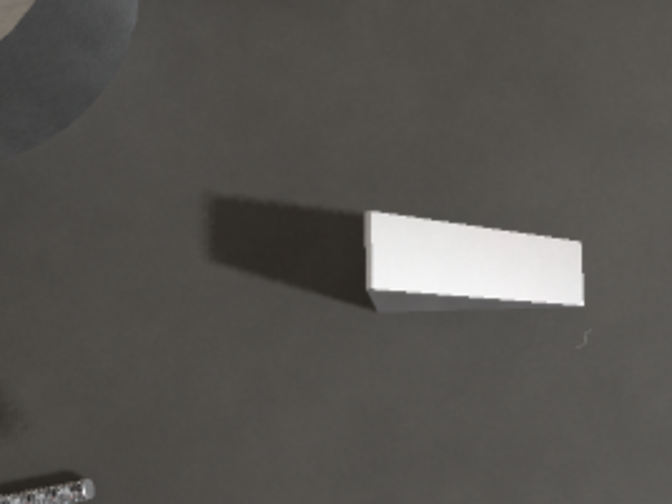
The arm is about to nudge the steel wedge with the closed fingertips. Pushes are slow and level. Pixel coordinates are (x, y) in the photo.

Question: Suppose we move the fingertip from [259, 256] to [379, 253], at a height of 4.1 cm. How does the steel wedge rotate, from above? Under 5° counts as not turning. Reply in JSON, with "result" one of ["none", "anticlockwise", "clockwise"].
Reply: {"result": "none"}

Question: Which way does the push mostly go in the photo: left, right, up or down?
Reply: right
